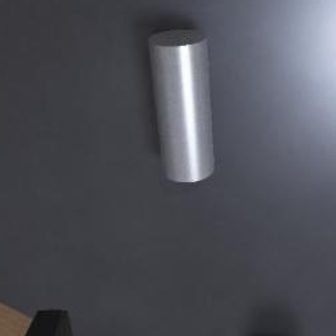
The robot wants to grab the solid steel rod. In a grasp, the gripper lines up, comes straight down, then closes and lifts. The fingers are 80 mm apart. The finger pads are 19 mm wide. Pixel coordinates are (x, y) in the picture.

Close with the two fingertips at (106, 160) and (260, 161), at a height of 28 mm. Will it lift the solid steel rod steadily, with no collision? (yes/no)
no
